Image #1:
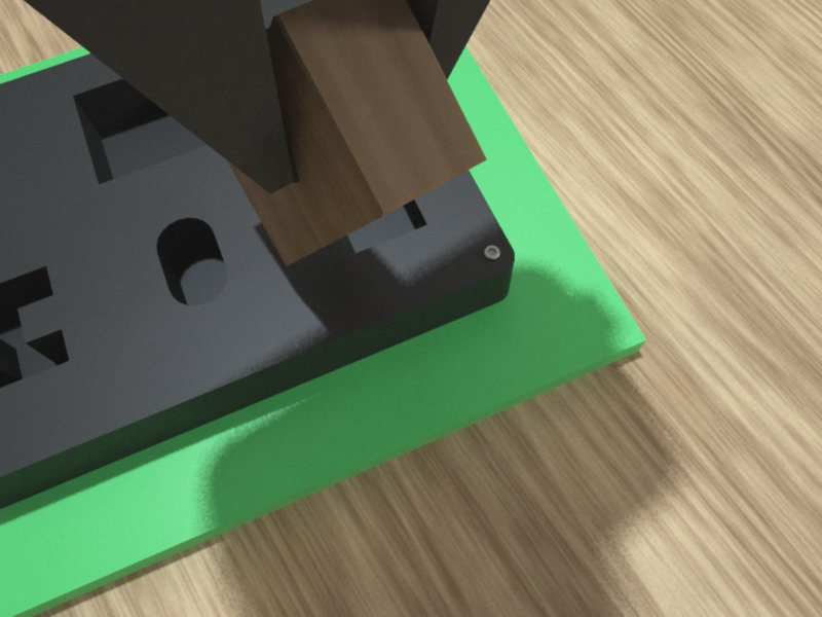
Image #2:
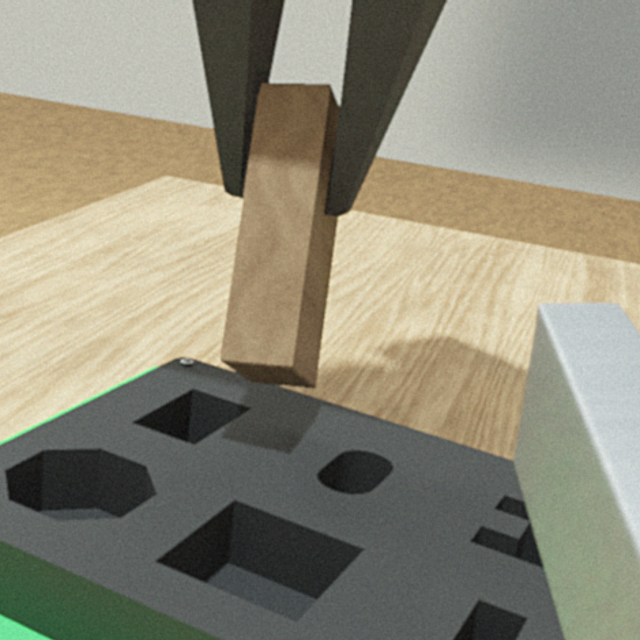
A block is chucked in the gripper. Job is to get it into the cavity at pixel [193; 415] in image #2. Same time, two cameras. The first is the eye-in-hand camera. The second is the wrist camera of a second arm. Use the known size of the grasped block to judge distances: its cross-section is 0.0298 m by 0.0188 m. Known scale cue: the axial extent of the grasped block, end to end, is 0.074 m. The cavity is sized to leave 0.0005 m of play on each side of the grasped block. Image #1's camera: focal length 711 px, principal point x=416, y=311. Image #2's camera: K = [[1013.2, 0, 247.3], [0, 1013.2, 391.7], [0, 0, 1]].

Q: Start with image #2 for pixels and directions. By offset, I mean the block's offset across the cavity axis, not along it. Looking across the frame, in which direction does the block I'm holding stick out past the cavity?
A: To the right.

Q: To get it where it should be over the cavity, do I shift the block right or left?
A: left

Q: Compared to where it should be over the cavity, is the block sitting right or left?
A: right

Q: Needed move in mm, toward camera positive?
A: -6.6 mm

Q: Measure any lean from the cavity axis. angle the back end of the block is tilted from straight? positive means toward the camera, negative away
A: -31°

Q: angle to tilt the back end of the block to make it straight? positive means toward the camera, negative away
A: +31°

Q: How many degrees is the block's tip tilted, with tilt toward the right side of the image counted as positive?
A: -2°

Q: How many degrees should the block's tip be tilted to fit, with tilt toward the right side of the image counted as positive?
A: 2°
